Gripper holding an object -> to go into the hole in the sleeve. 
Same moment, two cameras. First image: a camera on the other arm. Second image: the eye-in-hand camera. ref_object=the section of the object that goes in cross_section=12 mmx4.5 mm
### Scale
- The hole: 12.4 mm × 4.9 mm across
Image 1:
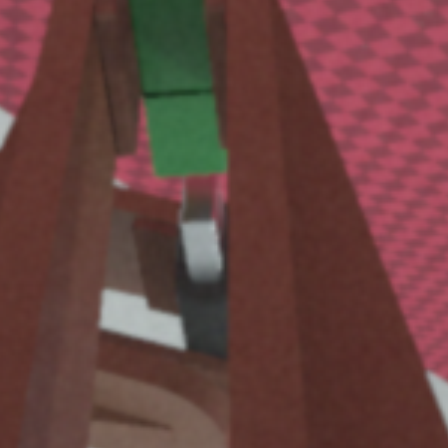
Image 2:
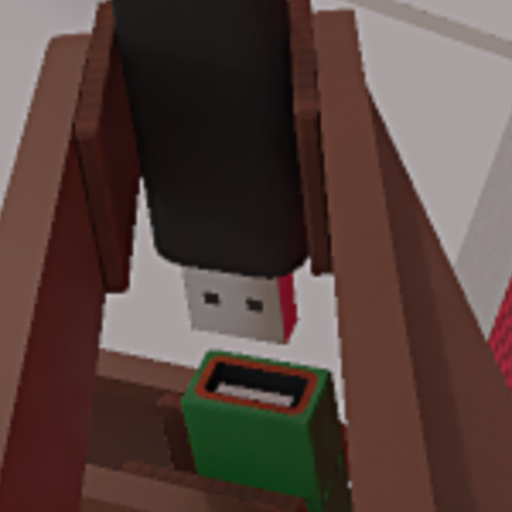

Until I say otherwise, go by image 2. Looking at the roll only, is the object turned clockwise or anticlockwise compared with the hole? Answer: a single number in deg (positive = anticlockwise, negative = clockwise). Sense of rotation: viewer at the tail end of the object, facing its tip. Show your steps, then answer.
Across its tip, its midline runs from [198, 317] to [293, 333]
Matched to the hole, that would run from [198, 316] to [292, 334]
So it's rolled about 2° anticlockwise
Answer: 2
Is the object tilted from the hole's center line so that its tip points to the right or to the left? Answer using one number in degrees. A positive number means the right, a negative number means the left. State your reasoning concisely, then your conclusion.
Tip at [244, 325]
30 mm back along its center line: [215, 117]
If it were straight, that would be at [204, 119]
The difference has a component of 11.2 px to the right
At about 9.33 px/mm, that's 11.2 / 9.33 = 1.2 mm
Its tail end leans asin(1.2 / 30) = 2° that way, so its tip points to the left
Answer: -2
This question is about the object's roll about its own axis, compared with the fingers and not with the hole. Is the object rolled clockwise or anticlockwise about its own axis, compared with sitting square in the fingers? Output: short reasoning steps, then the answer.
Across its tip, its midline runs from [198, 317] to [293, 333]
Square in the fingers, that would run from [194, 329] to [295, 321]
So it's rolled about 20° clockwise
Answer: Clockwise
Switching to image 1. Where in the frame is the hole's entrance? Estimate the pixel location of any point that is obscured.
[192, 132]
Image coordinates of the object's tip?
[199, 187]
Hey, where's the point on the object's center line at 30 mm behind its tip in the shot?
[221, 332]
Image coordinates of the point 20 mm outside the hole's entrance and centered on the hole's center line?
[206, 242]
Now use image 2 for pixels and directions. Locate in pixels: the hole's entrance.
[256, 384]
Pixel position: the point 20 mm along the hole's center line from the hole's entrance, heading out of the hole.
[231, 259]
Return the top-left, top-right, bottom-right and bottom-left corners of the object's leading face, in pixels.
[204, 304], [299, 320], [287, 347], [191, 330]
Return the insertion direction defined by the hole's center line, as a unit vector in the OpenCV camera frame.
[0.14, 0.87, 0.48]
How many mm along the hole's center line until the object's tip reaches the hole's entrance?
9.8 mm
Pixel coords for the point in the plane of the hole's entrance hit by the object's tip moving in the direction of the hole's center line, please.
[256, 384]
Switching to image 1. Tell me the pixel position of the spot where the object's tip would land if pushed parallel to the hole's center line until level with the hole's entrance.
[192, 132]
